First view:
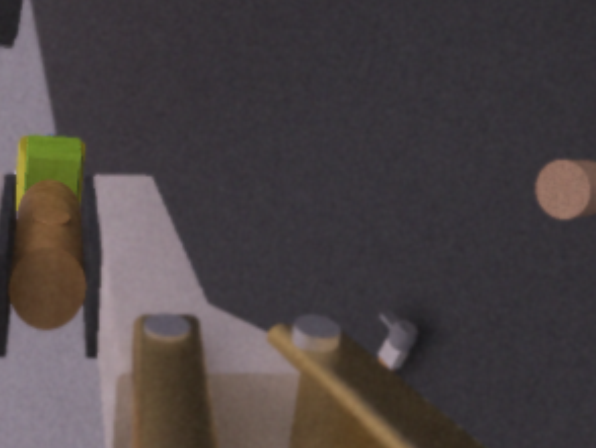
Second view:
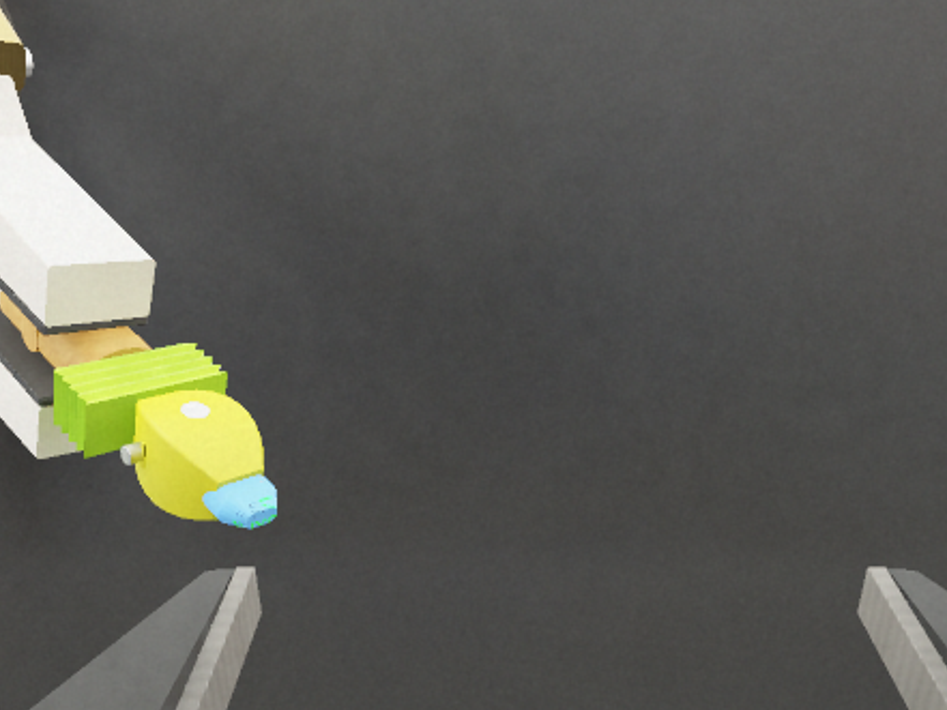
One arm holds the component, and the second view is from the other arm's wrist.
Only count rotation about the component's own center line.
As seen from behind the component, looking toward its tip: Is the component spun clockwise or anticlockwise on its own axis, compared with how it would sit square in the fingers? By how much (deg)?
3.4° clockwise
